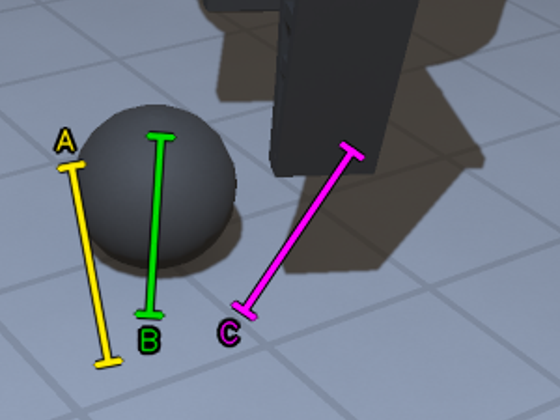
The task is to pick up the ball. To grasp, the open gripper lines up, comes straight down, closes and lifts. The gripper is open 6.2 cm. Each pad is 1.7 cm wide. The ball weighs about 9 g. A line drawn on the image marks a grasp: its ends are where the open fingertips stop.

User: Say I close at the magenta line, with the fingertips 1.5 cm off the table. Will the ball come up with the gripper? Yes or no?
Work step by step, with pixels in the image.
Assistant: Open fingertips: (244, 310) and (352, 151)
Way in: clear.
Between the pads: nothing. They close 0.6 cm to the side of it.
Answer: No
